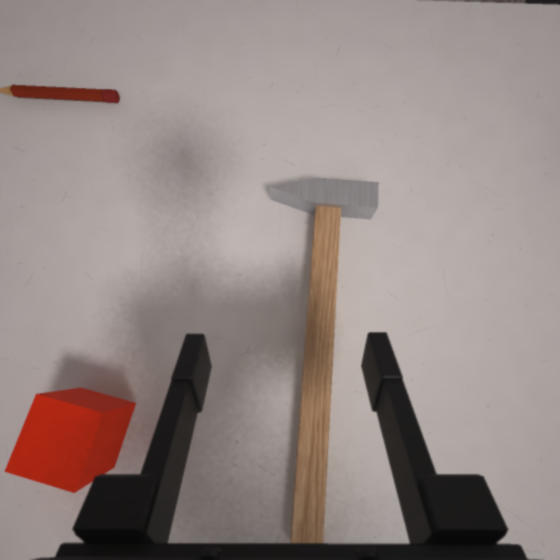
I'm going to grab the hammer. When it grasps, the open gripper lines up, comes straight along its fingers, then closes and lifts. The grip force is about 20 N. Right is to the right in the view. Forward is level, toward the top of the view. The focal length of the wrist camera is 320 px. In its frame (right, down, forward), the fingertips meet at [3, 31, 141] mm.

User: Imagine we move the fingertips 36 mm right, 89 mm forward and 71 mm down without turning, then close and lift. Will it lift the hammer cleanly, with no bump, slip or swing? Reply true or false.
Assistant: true
